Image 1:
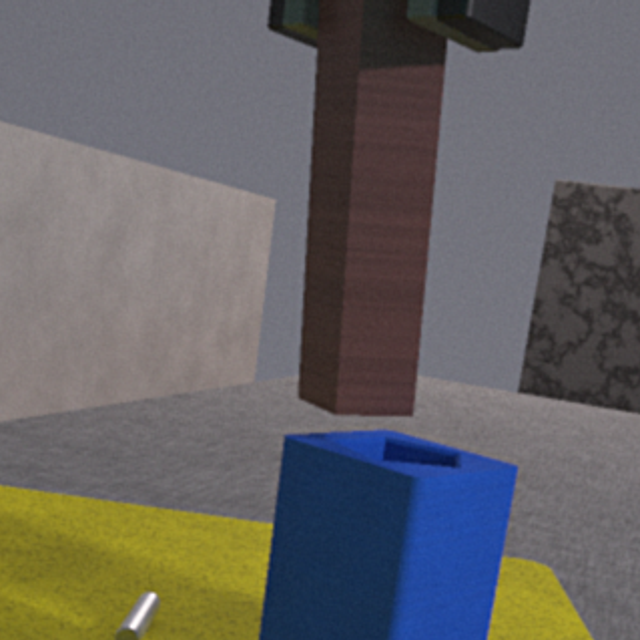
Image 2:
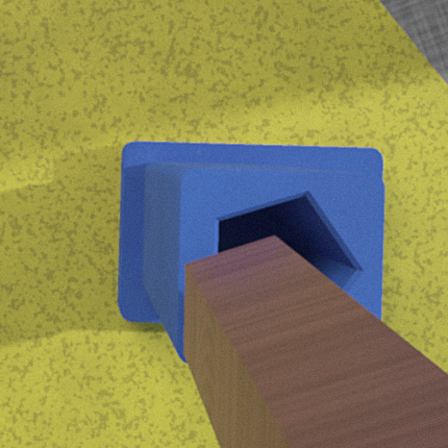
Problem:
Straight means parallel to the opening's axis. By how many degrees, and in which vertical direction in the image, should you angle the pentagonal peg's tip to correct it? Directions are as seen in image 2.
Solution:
6° down

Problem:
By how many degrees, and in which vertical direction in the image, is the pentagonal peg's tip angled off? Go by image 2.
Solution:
6° up

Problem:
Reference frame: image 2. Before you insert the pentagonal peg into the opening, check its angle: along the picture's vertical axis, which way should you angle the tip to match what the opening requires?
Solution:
Down

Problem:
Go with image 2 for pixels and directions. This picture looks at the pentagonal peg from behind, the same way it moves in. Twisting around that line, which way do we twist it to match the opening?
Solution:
Clockwise.

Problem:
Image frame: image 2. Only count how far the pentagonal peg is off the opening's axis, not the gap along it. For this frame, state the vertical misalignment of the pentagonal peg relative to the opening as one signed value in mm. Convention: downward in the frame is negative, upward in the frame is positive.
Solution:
-6 mm

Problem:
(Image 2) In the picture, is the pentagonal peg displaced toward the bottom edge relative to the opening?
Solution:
Yes

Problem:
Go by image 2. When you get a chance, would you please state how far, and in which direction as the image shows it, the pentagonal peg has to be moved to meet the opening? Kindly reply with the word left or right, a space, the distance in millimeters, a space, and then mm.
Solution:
right 9 mm
